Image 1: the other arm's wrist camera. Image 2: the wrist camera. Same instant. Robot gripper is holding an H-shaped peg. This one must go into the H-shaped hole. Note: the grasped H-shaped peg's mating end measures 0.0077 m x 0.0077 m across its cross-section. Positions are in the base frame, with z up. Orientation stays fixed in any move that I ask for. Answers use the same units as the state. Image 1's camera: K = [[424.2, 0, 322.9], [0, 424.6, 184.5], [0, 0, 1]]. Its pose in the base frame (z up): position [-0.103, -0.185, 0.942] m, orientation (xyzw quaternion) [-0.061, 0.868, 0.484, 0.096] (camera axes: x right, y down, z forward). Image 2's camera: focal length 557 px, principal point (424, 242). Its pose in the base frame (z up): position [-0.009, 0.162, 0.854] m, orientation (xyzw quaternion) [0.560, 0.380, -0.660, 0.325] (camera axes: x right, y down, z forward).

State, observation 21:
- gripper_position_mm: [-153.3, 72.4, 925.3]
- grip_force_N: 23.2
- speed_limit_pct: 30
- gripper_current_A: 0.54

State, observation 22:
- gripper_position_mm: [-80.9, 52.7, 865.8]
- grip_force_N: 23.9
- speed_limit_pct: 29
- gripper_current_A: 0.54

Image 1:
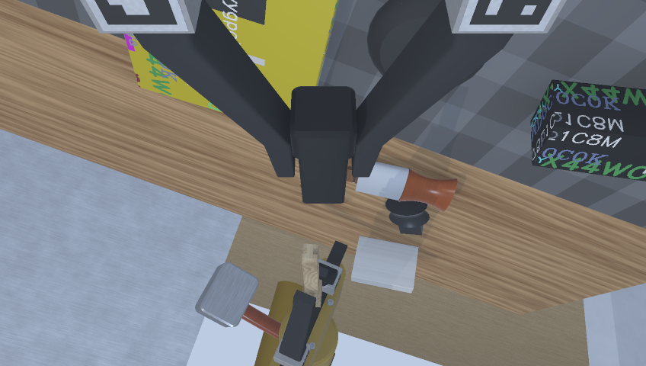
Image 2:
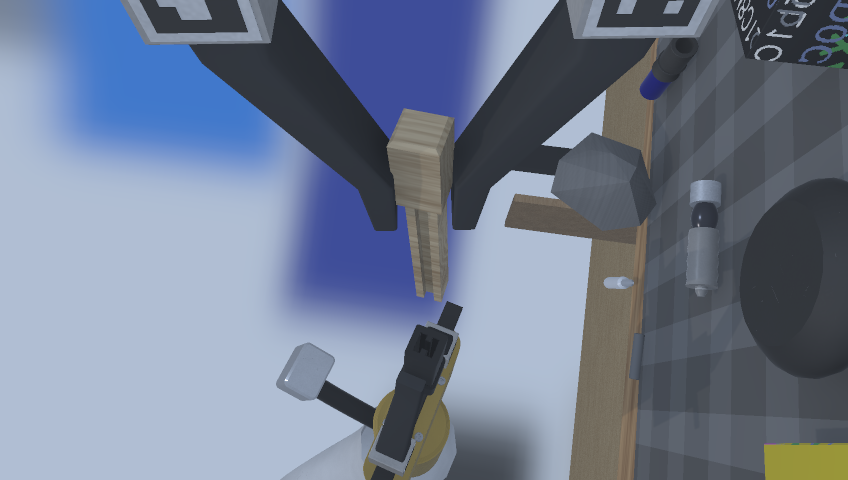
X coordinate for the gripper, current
-80.9 mm
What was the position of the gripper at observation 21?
[-153.3, 72.4, 925.3]
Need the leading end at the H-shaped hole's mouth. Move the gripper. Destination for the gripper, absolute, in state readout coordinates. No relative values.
[-87.4, -17.0, 868.8]
